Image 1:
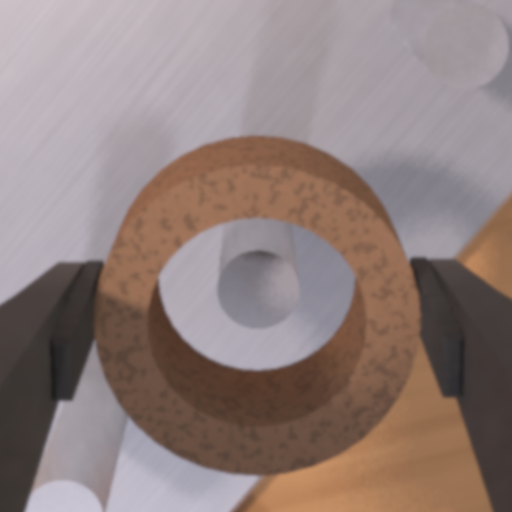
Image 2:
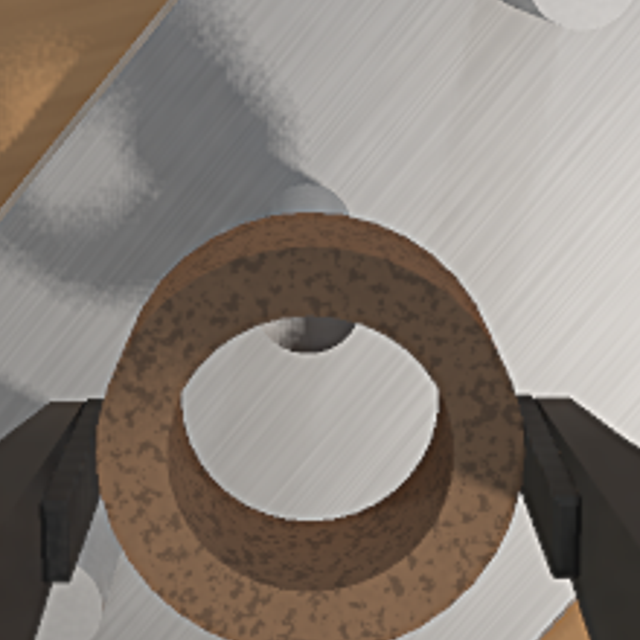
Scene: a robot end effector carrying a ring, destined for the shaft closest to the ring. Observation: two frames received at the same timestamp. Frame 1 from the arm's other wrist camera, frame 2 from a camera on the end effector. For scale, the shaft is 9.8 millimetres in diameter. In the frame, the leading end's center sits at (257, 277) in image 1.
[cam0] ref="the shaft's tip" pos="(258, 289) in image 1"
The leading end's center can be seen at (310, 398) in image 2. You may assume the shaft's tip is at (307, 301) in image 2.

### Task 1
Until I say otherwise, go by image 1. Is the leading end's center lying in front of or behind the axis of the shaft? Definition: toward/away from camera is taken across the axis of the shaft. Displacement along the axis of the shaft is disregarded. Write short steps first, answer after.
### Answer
Image 1: leading end at (257, 277), shaft at (258, 289)
Image 2: leading end at (310, 398), shaft at (307, 301)
Let g be the gap along the axis, d the offset away from image 1's camera, and s the offset to the right in image 1
s ≈ -0.1 mm
In image 1 it looks -1.4 mm out along the axis: 0.35 g + 0.94 d = -1.4
In image 2 it looks 8.1 mm out along the axis: 0.26 g - 0.97 d = 8.1
Solving: g = 10.7 mm, d = -5.5 mm
Answer: In front

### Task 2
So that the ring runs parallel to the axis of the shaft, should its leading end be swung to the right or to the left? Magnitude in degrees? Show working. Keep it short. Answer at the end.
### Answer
Leading end at (257, 277)
10 mm back along its center line: (257, 311)
If it were straight, that would be at (257, 311)
The difference has a component of 0.1 px to the left
At about 10.02 px/mm, that's 0.1 / 10.02 = 0.0 mm
Its back end leans asin(0.0 / 10) = 0° that way
Answer: 0°
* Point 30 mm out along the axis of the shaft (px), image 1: (259, 404)
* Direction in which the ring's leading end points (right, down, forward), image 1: [-0.01, -0.16, 0.99]
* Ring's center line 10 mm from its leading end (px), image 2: (310, 440)
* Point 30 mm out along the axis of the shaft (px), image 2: (308, 412)
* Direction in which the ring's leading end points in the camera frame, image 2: [-0.01, -0.15, 0.99]
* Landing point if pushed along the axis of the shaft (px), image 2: (309, 359)
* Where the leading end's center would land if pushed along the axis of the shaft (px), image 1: (256, 245)
